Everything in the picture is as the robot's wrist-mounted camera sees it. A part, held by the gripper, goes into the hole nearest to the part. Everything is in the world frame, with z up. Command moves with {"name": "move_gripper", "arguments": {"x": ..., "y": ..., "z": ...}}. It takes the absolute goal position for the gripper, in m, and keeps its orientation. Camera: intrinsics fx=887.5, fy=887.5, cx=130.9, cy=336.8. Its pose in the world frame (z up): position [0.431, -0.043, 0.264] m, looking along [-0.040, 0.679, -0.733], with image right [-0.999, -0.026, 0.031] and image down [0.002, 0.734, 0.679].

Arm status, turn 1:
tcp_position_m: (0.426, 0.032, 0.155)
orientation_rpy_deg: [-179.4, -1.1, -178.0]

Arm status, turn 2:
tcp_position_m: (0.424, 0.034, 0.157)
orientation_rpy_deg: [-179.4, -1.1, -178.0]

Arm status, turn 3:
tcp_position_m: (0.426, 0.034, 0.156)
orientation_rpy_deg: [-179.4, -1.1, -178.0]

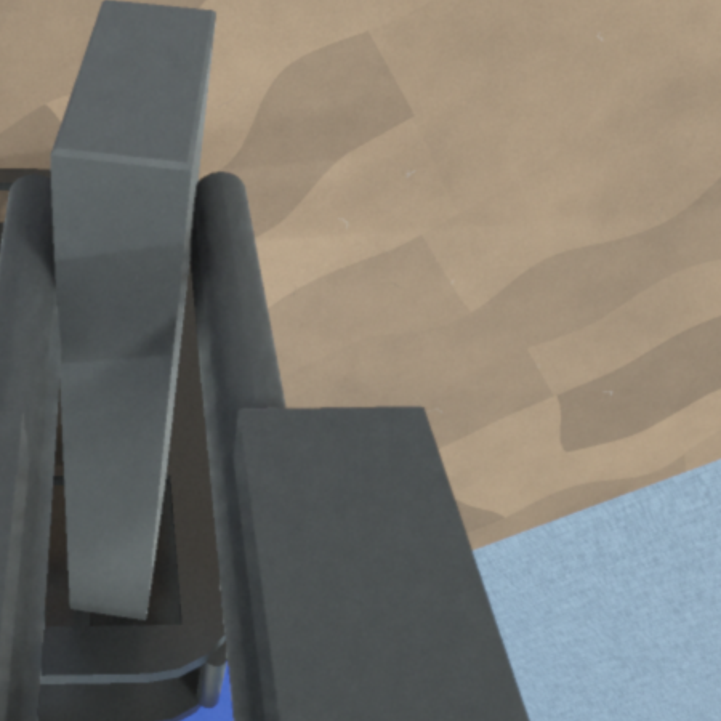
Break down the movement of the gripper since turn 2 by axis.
(0.002, 0.000, -0.001)

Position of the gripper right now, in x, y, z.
(0.426, 0.034, 0.156)

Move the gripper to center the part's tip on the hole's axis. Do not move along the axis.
{"name": "move_gripper", "arguments": {"x": 0.423, "y": 0.034, "z": 0.156}}

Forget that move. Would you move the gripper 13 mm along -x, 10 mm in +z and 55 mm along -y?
{"name": "move_gripper", "arguments": {"x": 0.413, "y": -0.021, "z": 0.166}}
